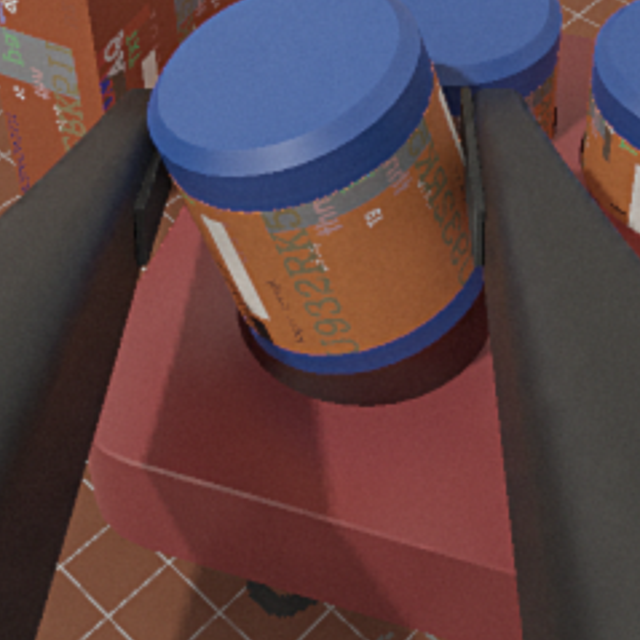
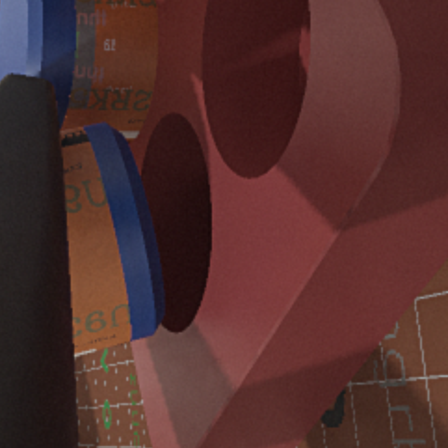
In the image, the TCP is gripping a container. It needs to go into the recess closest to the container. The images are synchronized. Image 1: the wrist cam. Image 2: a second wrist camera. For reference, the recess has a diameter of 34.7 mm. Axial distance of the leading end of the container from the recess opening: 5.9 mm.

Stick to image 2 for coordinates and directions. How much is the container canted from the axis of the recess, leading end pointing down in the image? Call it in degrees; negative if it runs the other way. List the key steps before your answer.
Leading end at (139, 224)
10 mm back along its center line: (76, 239)
If it were straight, that would be at (76, 225)
The difference has a component of 14.2 px down in the image
At about 6.64 px/mm, that's 14.2 / 6.64 = 2.1 mm
Its rear end leans asin(2.1 / 10) = 12° that way, so its leading end points up in the image
Answer: -12
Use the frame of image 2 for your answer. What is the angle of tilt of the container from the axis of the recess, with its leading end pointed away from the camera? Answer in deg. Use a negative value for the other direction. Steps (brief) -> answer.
If it were straight, the container would be seen about 72° from end-on
It's seen about 83° from end-on
Its rear end leans 83 - 72 = 11° away from the camera, so its leading end points toward the camera
Answer: -11
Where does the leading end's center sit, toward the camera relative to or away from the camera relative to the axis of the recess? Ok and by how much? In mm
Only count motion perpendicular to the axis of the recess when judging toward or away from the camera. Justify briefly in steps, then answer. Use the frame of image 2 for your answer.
Image 2: leading end at (139, 224), recess at (171, 221)
Image 1: leading end at (370, 276), recess at (366, 297)
Let g be the gap along the axis, d the offset away from image 2's camera, and s the offset downward in image 2
s ≈ 0.5 mm
In image 2 it looks 5.0 mm out along the axis: 0.94 g + 0.34 d = 5.0
In image 1 it looks 0.6 mm across the axis (right is positive): -0.58 d - 0.81 s = 0.6
Solving: g = 5.9 mm, d = -1.7 mm
Answer: 1.7 mm toward
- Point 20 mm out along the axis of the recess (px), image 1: (364, 190)
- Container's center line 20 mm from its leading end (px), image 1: (323, 168)
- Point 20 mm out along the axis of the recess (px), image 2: (47, 223)
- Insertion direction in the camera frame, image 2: [0.93, 0.04, 0.37]
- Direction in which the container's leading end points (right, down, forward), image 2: [0.96, -0.20, 0.22]
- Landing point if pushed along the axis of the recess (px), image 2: (174, 224)
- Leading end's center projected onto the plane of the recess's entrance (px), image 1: (371, 307)
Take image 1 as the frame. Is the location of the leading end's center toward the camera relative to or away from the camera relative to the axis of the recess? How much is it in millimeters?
1.7 mm toward
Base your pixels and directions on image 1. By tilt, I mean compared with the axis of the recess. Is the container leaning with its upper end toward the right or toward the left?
Its upper end is leaning toward the left.
